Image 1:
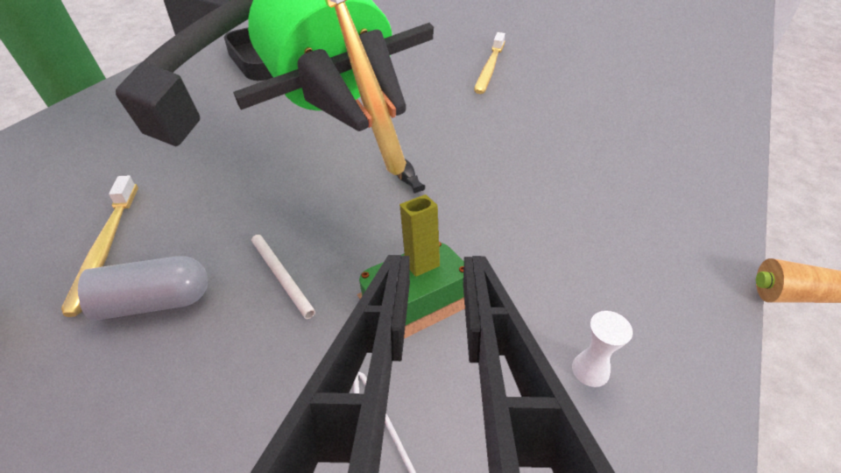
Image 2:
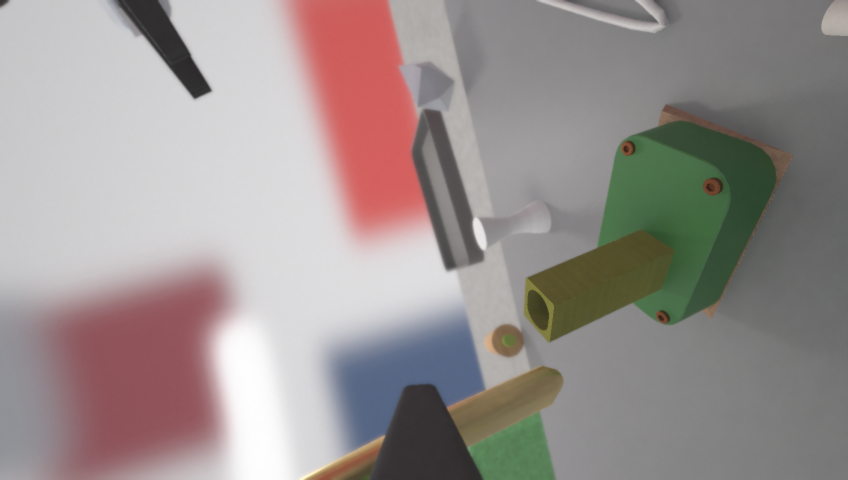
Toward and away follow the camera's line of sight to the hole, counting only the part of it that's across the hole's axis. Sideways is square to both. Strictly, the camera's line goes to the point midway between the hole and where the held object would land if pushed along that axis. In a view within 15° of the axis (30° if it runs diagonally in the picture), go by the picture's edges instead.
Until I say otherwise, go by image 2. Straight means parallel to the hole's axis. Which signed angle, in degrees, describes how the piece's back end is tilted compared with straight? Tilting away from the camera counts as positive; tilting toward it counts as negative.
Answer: -12°
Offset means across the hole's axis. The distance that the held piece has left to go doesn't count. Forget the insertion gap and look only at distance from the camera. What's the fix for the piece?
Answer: Move it away from the camera.
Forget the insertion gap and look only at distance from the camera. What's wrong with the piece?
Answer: Too close to the camera.
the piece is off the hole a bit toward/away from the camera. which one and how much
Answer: toward, 11.4 mm
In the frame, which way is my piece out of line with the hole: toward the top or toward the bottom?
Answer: bottom
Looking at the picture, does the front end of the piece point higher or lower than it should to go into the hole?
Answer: lower
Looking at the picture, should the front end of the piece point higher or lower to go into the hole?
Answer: higher
